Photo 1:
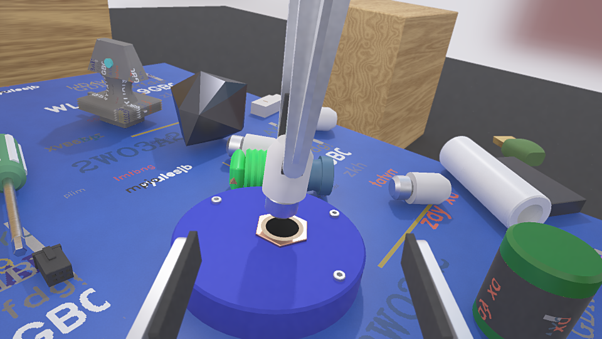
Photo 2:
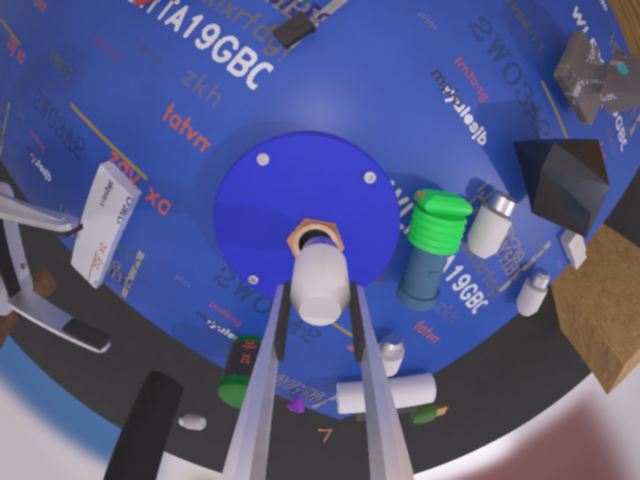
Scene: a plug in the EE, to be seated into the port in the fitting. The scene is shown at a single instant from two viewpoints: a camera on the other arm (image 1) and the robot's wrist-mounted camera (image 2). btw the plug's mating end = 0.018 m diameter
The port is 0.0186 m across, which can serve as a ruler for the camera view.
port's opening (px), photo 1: (282,226)
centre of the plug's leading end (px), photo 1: (280,212)
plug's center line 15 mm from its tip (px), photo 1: (284,189)
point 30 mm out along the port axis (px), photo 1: (287,180)
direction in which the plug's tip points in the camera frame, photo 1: [-0.17, 0.86, 0.47]
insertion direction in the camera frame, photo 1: [-0.12, 0.87, 0.47]
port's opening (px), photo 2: (315,244)
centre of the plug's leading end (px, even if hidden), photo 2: (320,249)
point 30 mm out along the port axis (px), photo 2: (314,277)
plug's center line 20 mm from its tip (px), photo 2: (320,273)
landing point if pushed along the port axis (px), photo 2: (320,242)
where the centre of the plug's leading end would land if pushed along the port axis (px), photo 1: (279,223)

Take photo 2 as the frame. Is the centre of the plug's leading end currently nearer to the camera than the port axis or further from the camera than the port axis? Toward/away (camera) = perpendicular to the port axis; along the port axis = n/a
nearer

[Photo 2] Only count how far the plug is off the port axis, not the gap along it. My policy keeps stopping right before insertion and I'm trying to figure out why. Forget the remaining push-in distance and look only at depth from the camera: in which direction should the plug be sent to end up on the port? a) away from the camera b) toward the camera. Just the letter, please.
a

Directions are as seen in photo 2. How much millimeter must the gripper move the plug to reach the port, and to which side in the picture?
2.6 mm to the left

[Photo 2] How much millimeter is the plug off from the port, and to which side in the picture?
2.6 mm to the right

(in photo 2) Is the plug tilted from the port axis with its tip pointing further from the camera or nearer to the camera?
nearer

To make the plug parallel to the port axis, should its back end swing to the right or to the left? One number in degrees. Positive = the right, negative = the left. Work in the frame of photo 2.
1

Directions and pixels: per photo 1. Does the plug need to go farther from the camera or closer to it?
Closer to the camera, by 2.3 mm.

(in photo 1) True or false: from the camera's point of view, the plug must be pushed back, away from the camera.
False
